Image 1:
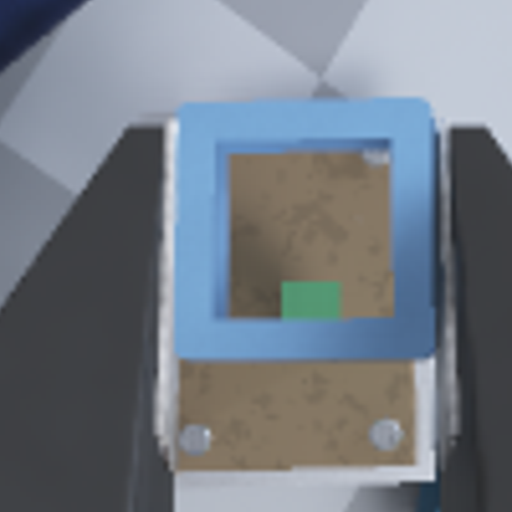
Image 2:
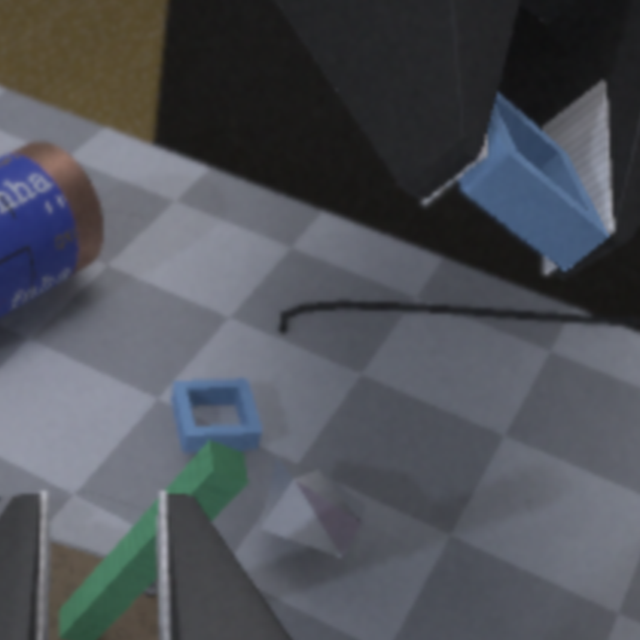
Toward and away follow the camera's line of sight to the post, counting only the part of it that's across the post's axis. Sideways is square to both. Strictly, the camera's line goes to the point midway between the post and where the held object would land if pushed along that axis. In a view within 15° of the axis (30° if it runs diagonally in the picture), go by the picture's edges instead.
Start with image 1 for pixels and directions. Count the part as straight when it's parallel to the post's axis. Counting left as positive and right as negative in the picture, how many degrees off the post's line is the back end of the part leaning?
7°
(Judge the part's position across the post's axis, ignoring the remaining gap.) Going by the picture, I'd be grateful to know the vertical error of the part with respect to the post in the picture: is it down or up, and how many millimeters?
Up, 3.1 mm
